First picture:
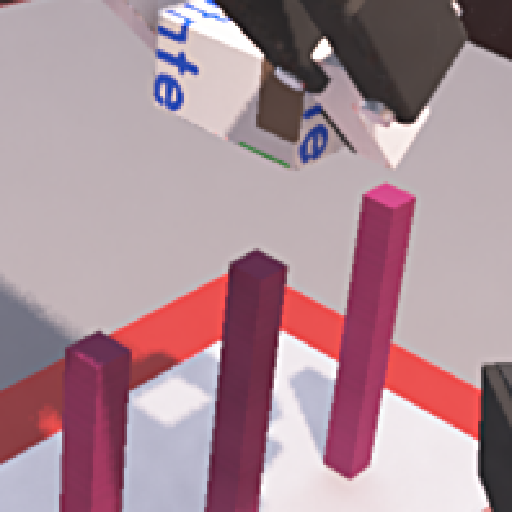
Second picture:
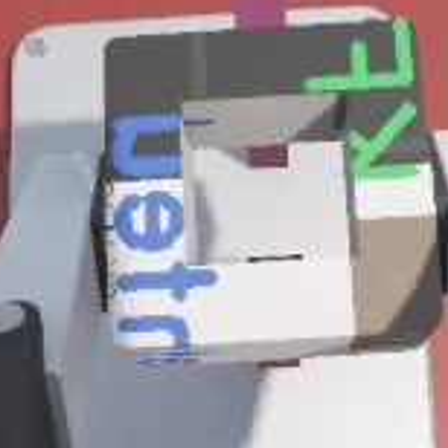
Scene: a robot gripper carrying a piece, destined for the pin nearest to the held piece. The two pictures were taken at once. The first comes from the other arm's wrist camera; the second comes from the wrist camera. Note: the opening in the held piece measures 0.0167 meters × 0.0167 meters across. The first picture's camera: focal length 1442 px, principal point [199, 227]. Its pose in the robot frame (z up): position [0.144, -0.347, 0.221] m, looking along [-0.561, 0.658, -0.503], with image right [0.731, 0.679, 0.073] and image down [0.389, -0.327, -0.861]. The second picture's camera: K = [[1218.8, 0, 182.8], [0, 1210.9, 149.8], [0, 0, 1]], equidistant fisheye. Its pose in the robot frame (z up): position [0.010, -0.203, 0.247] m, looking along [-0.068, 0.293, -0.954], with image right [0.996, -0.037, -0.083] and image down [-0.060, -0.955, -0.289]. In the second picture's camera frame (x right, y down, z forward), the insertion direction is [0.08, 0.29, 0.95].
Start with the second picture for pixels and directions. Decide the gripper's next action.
It's lined up and straight, so guide it straight on.
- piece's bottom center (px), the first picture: [281, 109]
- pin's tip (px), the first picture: [258, 264]
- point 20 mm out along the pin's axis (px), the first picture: [269, 164]
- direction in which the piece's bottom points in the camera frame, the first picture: [-0.07, 0.86, 0.50]
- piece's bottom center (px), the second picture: [271, 217]
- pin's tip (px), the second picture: [276, 283]
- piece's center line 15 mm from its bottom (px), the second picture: [268, 181]
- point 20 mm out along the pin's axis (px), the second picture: [274, 252]
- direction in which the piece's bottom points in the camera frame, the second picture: [0.09, 0.29, 0.95]
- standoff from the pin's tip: 29.7 mm
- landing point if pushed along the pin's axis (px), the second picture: [273, 269]
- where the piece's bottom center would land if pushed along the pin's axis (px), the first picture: [265, 260]
